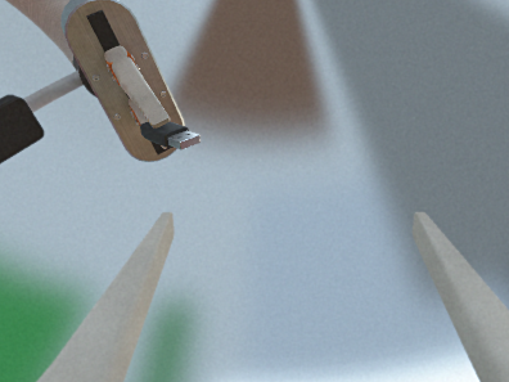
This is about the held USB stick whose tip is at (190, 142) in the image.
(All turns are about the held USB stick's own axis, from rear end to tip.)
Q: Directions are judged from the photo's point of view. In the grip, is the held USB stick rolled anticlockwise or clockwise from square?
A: clockwise
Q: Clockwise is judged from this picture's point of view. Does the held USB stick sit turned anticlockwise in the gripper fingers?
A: no
